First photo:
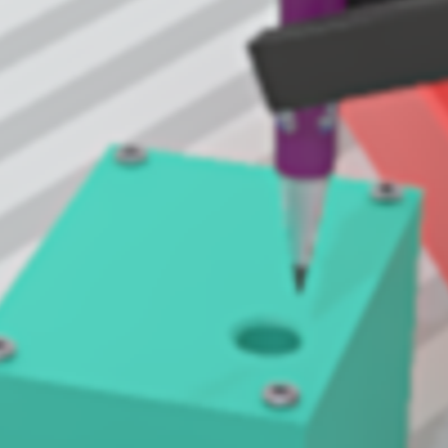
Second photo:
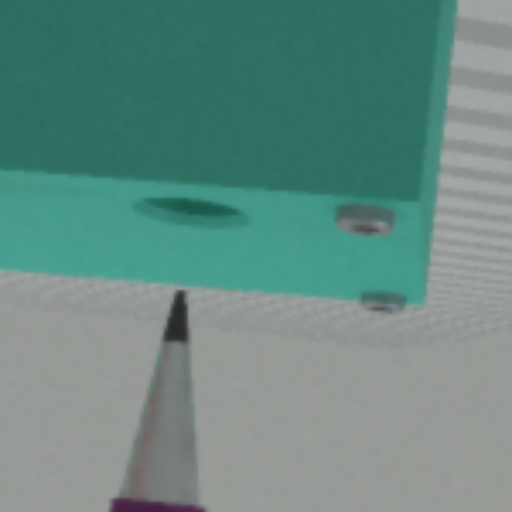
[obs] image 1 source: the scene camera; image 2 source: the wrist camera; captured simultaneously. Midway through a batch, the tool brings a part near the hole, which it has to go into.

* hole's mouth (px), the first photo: (269, 335)
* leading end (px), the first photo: (299, 292)
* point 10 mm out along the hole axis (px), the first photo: (270, 281)
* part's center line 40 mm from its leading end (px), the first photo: (308, 63)
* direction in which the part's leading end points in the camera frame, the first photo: [-0.02, 0.86, 0.51]
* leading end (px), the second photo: (181, 290)
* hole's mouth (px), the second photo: (192, 213)
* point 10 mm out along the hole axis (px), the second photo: (182, 306)
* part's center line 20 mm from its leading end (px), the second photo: (161, 480)
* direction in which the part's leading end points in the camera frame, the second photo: [0.11, -0.99, -0.03]
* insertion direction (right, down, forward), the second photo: [0.11, -0.99, -0.03]
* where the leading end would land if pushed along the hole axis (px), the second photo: (190, 202)
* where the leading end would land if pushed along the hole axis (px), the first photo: (297, 342)

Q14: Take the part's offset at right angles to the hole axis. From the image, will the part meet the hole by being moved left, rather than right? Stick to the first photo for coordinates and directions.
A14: Yes

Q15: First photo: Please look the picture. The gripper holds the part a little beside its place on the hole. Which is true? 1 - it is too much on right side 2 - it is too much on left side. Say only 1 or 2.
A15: 1

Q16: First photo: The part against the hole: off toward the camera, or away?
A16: toward the camera

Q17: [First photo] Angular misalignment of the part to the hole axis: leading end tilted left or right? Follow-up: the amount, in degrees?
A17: 0°
